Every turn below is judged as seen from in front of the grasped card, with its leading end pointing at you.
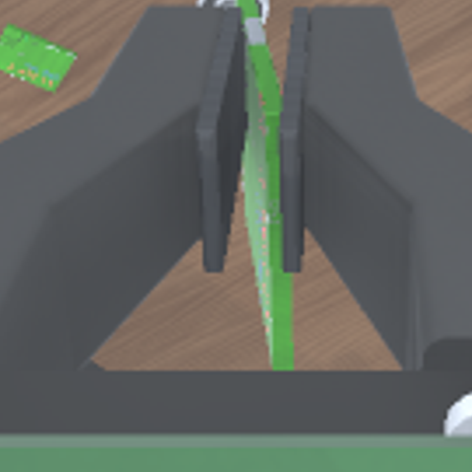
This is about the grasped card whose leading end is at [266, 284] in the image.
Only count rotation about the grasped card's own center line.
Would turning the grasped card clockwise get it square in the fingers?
no
